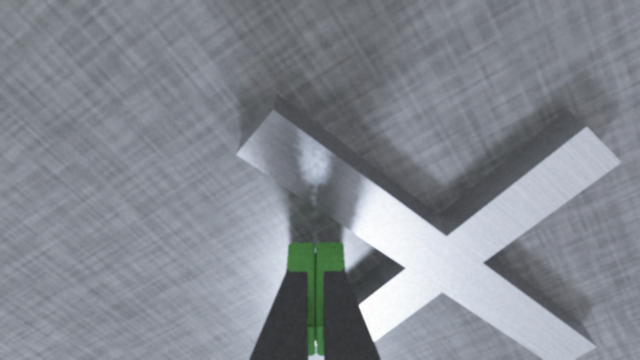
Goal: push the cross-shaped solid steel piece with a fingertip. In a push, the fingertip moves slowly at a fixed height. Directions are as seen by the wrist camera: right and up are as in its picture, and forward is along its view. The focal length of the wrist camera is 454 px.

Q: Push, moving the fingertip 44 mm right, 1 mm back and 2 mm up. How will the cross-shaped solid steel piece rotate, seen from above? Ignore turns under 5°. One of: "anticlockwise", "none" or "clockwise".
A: none

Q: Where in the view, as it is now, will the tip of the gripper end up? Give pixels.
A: [456, 250]

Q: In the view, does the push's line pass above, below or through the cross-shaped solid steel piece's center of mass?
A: Through it
